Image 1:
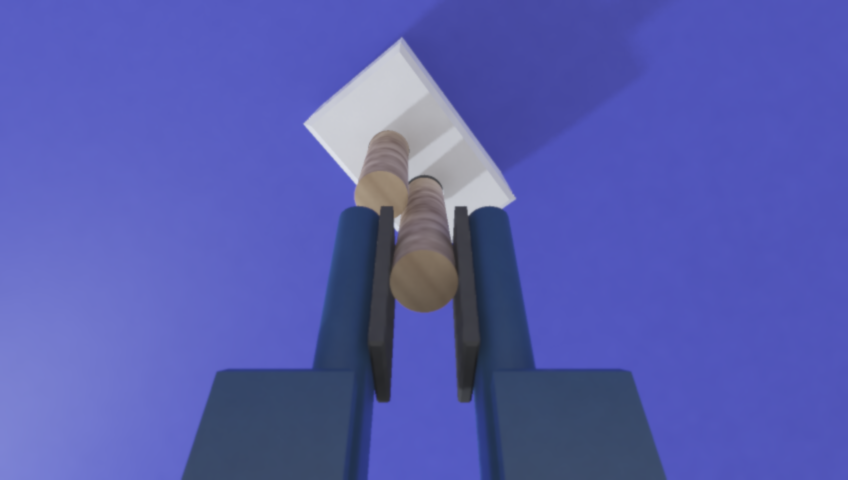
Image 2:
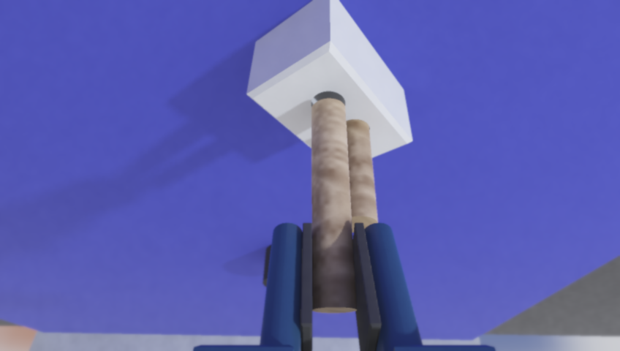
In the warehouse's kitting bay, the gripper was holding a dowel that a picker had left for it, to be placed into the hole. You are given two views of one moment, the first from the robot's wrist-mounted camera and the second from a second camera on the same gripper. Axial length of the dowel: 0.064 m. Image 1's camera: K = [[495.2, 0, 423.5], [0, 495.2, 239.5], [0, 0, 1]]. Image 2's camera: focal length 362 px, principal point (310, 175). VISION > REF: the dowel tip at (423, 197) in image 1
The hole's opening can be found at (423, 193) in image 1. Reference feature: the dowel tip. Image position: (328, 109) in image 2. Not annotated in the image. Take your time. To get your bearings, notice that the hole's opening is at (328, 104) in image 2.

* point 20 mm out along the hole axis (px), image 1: (425, 219)
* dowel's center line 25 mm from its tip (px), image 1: (423, 220)
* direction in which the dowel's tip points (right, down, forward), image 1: [0.00, -0.30, 0.95]
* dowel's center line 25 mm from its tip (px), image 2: (330, 174)
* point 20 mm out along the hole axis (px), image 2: (328, 149)
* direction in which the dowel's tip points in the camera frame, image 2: [0.00, -0.89, 0.46]
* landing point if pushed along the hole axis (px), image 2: (328, 103)
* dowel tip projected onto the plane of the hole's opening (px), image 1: (423, 194)
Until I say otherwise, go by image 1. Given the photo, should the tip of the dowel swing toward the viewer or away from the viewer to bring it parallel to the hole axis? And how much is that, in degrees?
7° toward
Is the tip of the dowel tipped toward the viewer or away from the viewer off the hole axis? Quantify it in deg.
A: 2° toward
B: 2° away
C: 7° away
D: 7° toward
C
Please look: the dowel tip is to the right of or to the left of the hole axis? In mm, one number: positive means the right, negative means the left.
0.0
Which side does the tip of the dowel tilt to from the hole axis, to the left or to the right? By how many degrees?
1° right
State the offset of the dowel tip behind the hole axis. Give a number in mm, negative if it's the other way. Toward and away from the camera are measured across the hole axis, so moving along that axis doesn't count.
+0.1
